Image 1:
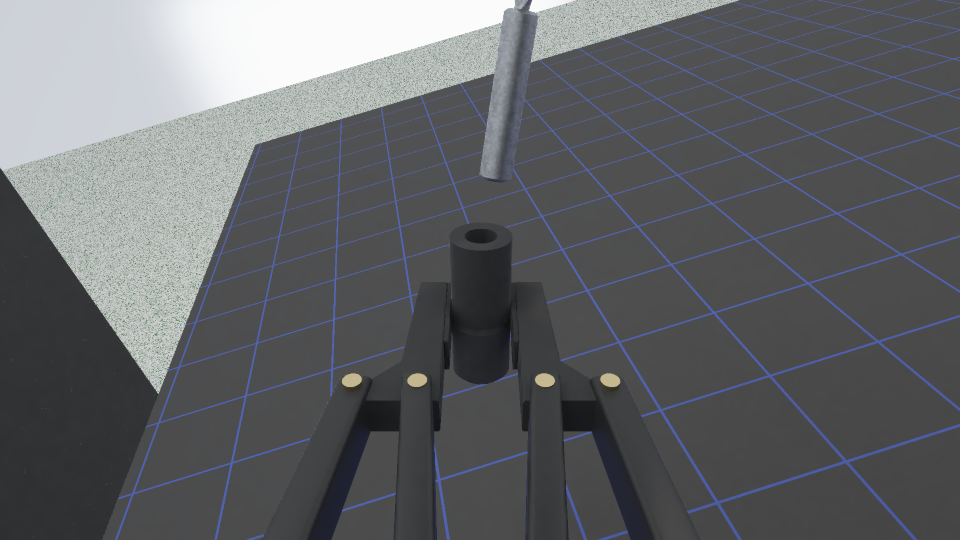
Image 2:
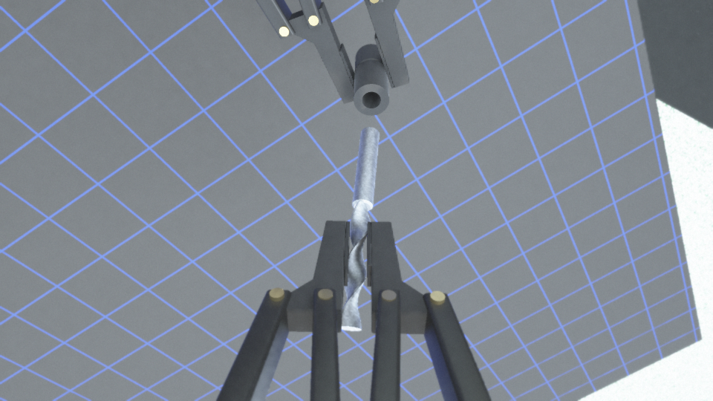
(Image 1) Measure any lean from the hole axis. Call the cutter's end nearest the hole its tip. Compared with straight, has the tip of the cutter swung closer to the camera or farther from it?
closer
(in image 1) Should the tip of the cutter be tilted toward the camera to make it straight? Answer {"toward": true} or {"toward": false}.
{"toward": false}
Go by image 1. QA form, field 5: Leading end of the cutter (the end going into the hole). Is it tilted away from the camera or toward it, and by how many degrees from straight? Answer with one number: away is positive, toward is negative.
-10°
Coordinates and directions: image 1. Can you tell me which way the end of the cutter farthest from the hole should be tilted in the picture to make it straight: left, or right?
Left
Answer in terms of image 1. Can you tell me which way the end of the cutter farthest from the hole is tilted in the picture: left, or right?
Right
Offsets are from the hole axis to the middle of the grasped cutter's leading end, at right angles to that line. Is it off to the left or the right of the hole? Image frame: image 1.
right
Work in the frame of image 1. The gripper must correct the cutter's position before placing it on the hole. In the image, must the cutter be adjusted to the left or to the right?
To the left
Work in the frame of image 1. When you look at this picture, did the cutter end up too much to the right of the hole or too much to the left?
right
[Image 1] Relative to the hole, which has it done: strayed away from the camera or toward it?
away
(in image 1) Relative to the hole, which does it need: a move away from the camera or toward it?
toward
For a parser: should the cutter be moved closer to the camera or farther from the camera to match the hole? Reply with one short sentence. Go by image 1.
It should be moved closer to the camera.
